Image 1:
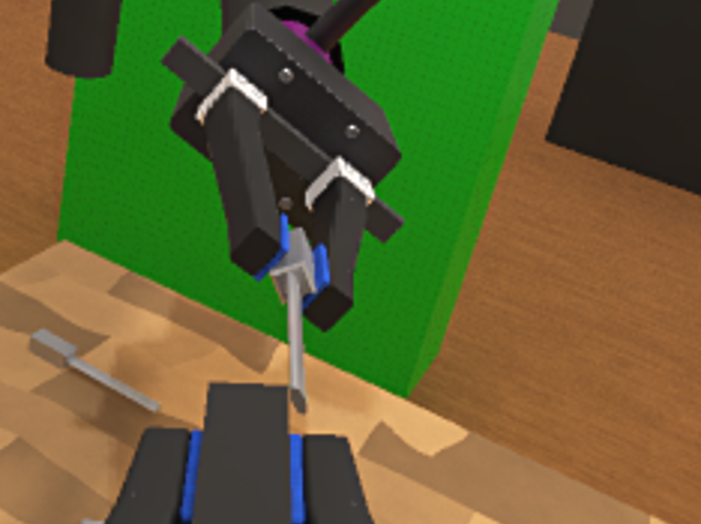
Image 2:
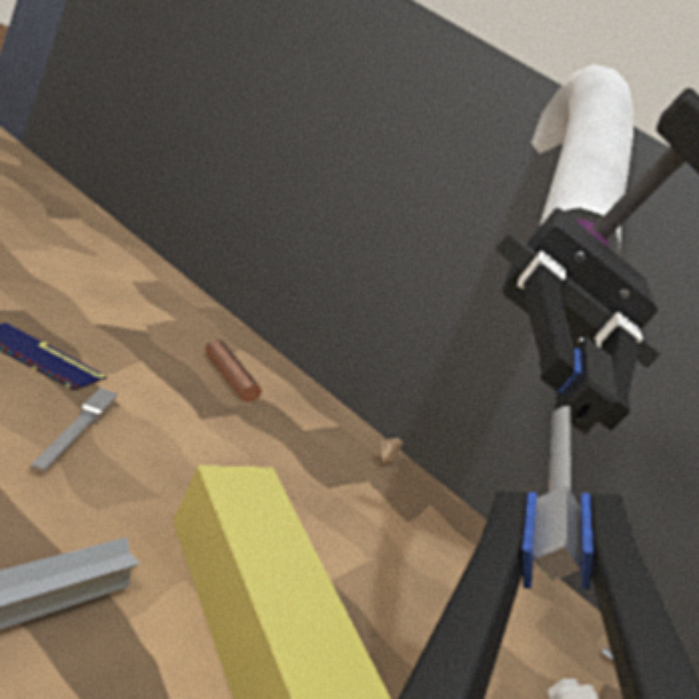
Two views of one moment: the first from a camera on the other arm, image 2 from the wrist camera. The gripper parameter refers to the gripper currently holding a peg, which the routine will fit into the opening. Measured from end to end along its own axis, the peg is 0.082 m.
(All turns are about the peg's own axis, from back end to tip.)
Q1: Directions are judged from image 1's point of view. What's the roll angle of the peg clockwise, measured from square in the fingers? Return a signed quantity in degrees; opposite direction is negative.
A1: 28.8

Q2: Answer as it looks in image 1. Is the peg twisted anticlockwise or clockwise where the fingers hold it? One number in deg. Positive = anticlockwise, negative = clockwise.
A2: -28.8
